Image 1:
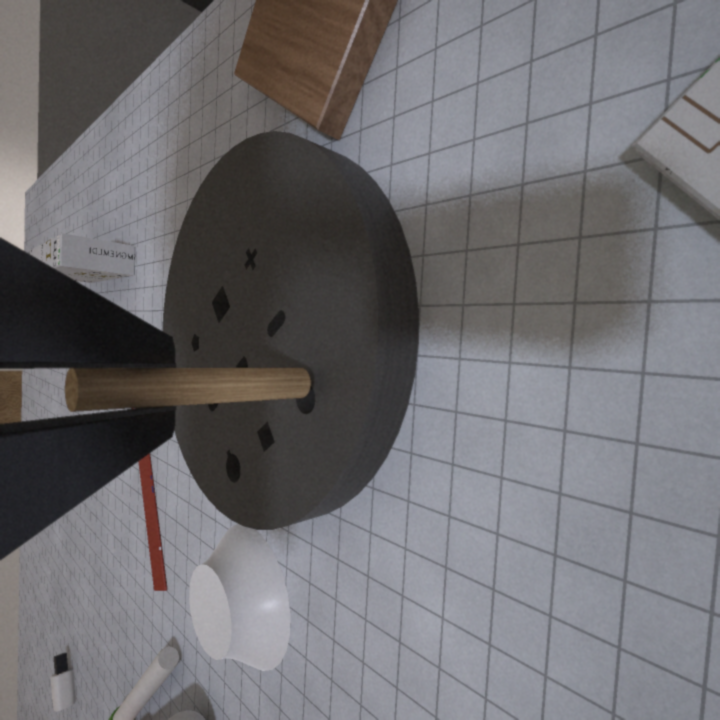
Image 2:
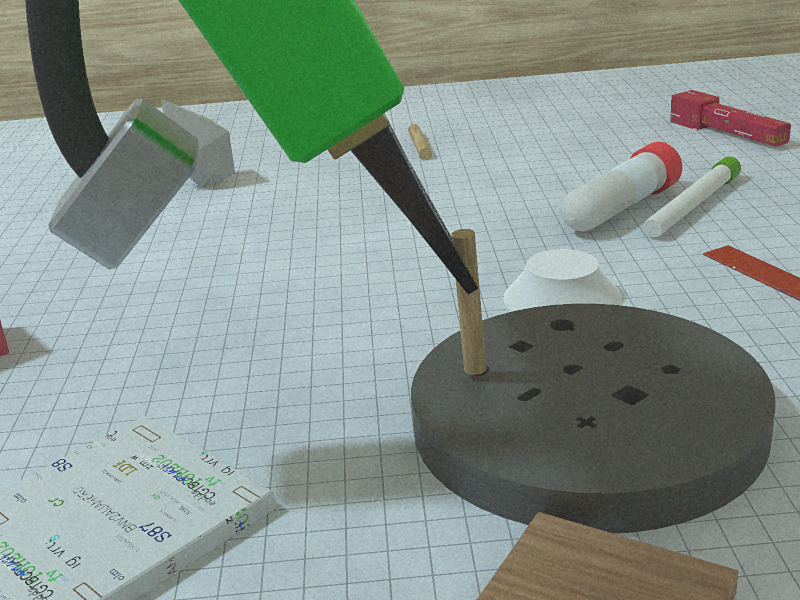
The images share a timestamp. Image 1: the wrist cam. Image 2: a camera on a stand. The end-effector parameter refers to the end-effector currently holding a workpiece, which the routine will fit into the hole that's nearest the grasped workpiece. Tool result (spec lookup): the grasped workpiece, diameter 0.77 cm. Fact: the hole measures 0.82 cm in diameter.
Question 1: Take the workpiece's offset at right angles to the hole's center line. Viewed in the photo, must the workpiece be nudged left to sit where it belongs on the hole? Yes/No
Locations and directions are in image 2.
No

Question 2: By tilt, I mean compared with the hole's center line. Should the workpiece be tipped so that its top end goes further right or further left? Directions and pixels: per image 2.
right

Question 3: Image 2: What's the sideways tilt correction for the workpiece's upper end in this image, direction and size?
Right, 2°

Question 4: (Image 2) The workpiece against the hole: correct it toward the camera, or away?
away

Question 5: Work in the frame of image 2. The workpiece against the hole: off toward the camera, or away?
toward the camera

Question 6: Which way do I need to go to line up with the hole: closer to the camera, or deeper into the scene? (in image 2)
Deeper into the scene.
